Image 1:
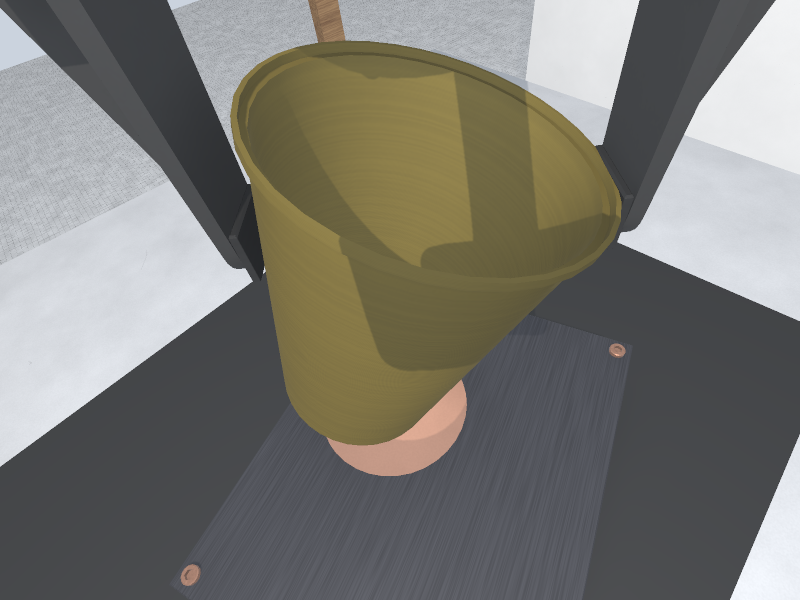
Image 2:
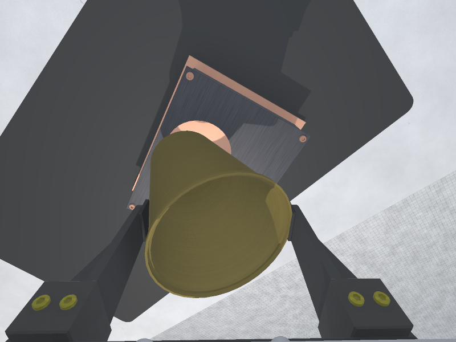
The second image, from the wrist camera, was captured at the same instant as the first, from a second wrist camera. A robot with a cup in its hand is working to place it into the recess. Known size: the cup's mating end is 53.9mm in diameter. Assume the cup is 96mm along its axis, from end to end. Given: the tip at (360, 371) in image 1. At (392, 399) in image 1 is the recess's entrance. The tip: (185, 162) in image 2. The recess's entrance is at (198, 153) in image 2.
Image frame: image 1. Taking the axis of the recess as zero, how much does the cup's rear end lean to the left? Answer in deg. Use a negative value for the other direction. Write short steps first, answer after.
Tip at (360, 371)
50 mm back along its center line: (389, 284)
If it were straight, that would be at (327, 282)
The difference has a component of 58.3 px to the right
At about 3.69 px/mm, that's 58.3 / 3.69 = 15.8 mm
Its rear end leans asin(15.8 / 50) = 18° that way, so its tip points to the left
Final answer: -18
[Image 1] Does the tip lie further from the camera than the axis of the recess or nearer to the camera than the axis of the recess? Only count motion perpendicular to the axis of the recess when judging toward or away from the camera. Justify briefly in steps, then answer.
Image 1: tip at (360, 371), recess at (392, 399)
Image 2: tip at (185, 162), recess at (198, 153)
Let g be the gap along the axis, d the offset away from image 1's camera, and s the offset to the right in image 1
s ≈ -8.0 mm
In image 1 it looks 12.9 mm out along the axis: 0.44 g + 0.9 d + 0.05 s = 12.9
In image 2 it looks 10.3 mm out along the axis: 0.38 g - 0.78 d - 0.49 s = 10.3
Solving: g = 23.5 mm, d = 3.3 mm
Final answer: further
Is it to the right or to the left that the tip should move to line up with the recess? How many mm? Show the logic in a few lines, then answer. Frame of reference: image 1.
Tip at (360, 371), recess at (392, 399)
Gap along the axis ≈ 23.5 mm
Pushed straight in, it lands at (371, 399)
Its miss has a component of 19.9 px to the left
Scale that way ≈ 2.48 px/mm
Offset = 19.9 / 2.48 = 8.0 mm
Final answer: 8.0 mm right
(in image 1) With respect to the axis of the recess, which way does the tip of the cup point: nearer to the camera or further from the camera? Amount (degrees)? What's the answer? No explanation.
6° further
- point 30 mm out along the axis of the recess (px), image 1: (381, 362)
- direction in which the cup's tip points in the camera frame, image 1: [-0.23, 0.60, 0.76]
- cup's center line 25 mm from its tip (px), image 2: (192, 176)
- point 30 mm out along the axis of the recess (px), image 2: (195, 167)
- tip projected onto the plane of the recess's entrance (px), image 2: (188, 152)
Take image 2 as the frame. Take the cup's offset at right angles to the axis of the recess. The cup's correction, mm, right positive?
8.5 mm
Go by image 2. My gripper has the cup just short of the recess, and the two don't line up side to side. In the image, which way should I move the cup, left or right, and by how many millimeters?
Right, 8.5 mm
